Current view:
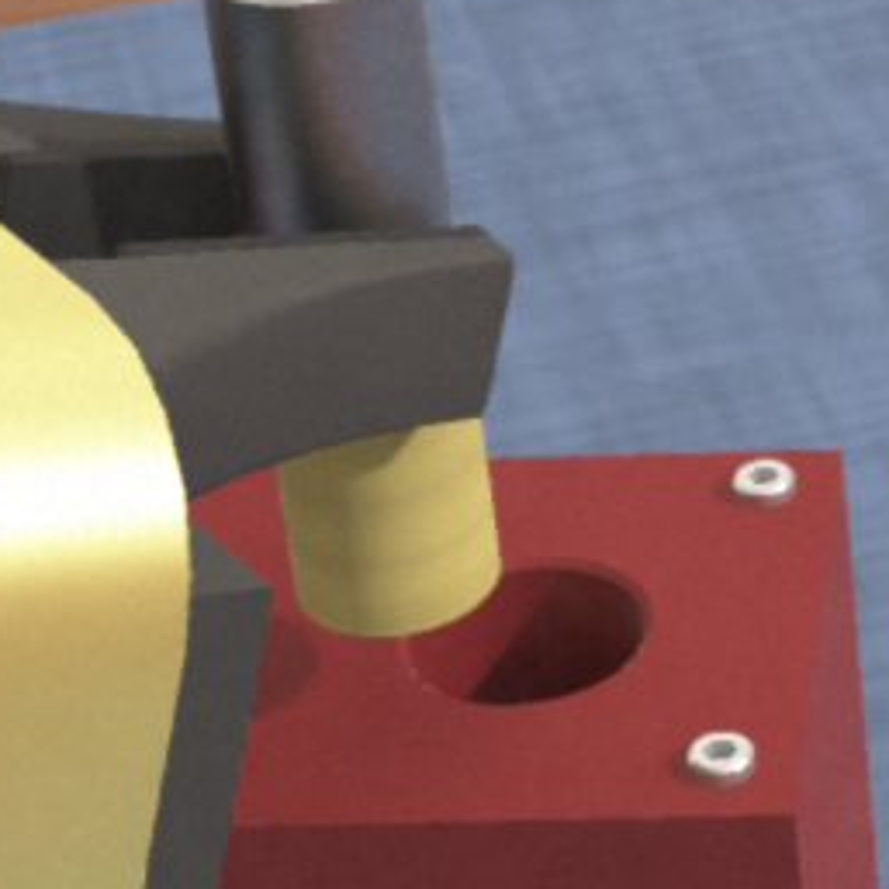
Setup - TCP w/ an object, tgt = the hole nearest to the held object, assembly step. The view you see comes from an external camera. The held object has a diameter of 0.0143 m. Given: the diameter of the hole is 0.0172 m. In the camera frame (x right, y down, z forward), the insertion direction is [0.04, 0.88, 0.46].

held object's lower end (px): (398, 581)
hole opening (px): (526, 628)
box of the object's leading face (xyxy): [296, 524, 500, 641]
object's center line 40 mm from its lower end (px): (326, 83)
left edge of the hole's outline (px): (407, 646)
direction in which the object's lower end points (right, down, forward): [0.05, 0.88, 0.46]
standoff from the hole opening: 9.4 mm
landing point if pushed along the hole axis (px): (414, 690)
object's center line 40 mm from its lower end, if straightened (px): (328, 83)

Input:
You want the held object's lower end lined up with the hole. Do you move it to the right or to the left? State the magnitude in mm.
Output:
right, 8.5 mm

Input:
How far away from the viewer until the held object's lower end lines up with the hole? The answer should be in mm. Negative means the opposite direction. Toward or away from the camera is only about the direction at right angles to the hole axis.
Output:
5.5

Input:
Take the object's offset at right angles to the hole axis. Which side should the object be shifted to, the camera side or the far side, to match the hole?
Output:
The far side, 5.5 mm.
